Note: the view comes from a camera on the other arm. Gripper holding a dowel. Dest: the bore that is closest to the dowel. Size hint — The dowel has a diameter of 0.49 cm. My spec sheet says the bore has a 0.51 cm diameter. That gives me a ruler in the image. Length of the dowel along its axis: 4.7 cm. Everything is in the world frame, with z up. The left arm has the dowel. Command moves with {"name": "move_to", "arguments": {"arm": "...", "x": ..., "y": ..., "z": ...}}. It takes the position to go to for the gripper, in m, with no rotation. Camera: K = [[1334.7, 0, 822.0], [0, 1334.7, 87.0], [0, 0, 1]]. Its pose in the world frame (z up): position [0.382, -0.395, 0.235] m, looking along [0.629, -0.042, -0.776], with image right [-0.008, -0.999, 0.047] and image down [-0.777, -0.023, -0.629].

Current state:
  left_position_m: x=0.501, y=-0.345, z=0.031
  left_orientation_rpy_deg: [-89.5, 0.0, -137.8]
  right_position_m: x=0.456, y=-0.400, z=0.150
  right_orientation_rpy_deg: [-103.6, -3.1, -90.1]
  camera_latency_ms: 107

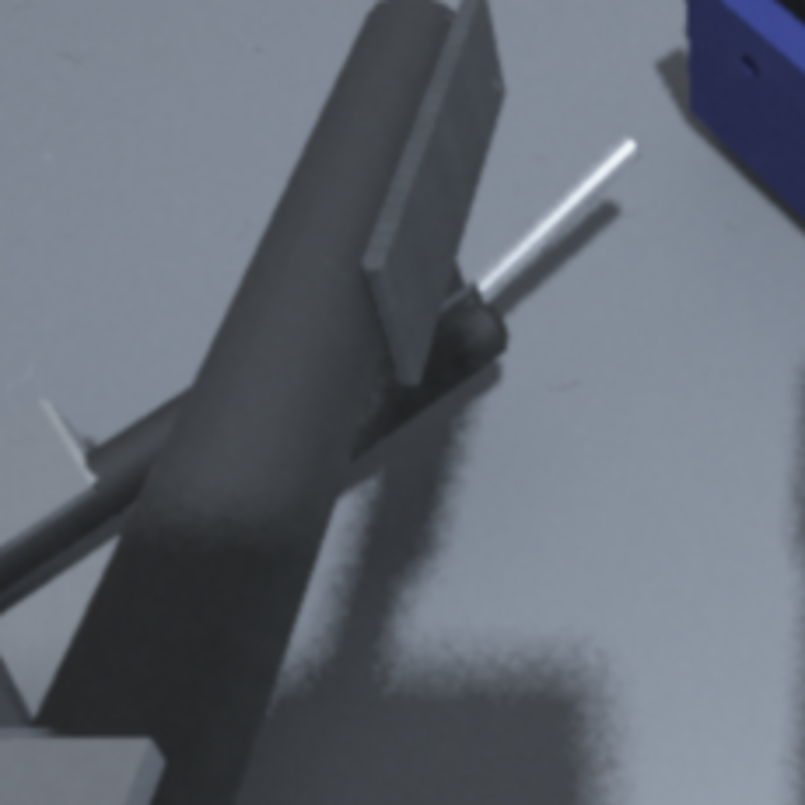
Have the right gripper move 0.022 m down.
{"name": "move_to", "arguments": {"arm": "right", "x": 0.456, "y": -0.400, "z": 0.128}}
